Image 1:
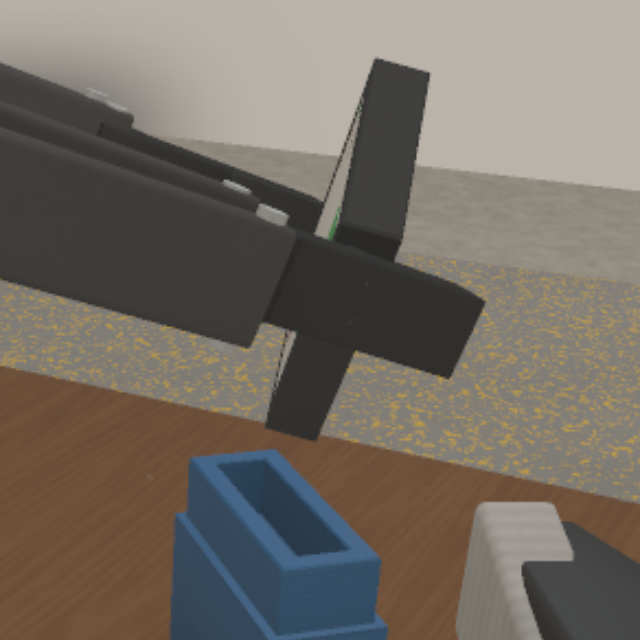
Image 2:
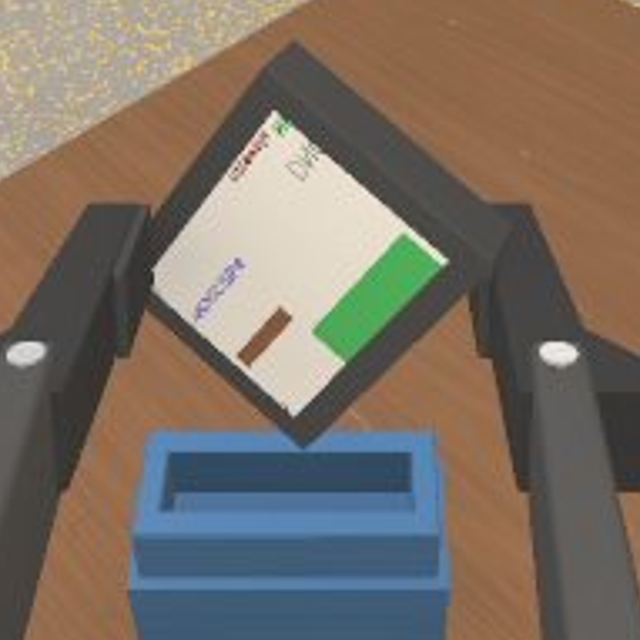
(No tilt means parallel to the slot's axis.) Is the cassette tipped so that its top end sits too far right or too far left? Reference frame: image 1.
right
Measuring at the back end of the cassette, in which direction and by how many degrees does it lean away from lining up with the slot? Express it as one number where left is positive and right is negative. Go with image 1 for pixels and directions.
-11°
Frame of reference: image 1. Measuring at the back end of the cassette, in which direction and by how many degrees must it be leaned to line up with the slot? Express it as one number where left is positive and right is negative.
+11°
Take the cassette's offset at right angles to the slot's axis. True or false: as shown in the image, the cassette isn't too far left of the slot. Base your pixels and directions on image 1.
True
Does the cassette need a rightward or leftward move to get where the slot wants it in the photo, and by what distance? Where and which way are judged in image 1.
Leftward, 3 mm
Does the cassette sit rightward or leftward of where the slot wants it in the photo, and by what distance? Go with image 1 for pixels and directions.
Rightward, 3 mm
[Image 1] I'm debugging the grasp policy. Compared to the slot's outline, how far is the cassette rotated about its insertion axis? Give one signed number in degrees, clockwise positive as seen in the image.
27°
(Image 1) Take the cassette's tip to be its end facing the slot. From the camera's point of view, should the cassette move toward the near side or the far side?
Toward the near side.
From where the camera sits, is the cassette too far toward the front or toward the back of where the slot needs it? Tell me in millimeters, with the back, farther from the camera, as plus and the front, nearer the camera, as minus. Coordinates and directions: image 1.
+14 mm
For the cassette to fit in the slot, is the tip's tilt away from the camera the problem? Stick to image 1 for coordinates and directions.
Yes
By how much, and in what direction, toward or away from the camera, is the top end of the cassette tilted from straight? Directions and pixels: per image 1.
29° toward the camera
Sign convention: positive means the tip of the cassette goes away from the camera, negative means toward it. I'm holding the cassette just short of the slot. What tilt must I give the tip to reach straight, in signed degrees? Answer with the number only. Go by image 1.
-29
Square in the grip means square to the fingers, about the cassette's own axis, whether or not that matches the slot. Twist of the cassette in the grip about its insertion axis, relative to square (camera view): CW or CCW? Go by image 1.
CW
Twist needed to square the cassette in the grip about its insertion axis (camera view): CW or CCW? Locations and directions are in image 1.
CCW
